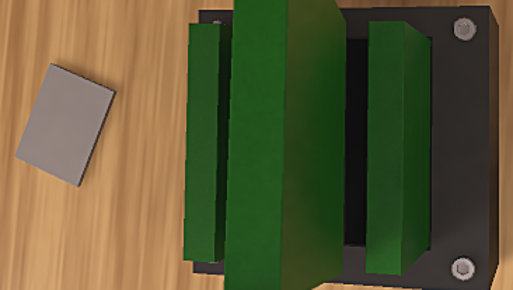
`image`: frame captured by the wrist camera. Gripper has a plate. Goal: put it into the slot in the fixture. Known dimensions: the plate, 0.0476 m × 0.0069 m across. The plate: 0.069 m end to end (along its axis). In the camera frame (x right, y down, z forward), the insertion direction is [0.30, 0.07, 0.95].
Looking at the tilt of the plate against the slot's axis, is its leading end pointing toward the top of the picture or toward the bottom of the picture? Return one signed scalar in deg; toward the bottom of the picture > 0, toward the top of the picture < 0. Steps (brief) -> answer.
Leading end at [326, 145]
50 mm back along its center line: [283, 118]
If it were straight, that would be at [249, 152]
The difference has a component of 33.7 px toward the top of the picture
At about 7.12 px/mm, that's 33.7 / 7.12 = 4.7 mm
Its tail end leans asin(4.7 / 50) = 5° that way, so its leading end points toward the bottom of the picture
Answer: 5
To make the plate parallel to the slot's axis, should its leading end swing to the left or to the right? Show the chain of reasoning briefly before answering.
Leading end at [326, 145]
50 mm back along its center line: [283, 118]
If it were straight, that would be at [249, 152]
The difference has a component of 33.4 px to the right
At about 6.82 px/mm, that's 33.4 / 6.82 = 4.9 mm
Its tail end leans asin(4.9 / 50) = 6° that way, so its leading end points to the left
Answer: right
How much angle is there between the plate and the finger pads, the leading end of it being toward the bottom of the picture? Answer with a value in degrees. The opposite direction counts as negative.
8
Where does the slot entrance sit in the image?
[361, 141]
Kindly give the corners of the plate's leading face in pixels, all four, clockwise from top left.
[311, 23], [346, 22], [342, 273], [306, 271]
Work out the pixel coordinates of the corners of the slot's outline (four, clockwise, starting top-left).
[347, 39], [377, 39], [375, 245], [344, 243]
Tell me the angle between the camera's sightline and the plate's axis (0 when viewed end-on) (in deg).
8°
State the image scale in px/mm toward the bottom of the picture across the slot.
4.3
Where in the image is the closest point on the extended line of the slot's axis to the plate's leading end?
[320, 144]
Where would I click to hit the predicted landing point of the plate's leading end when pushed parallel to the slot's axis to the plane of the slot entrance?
[366, 141]
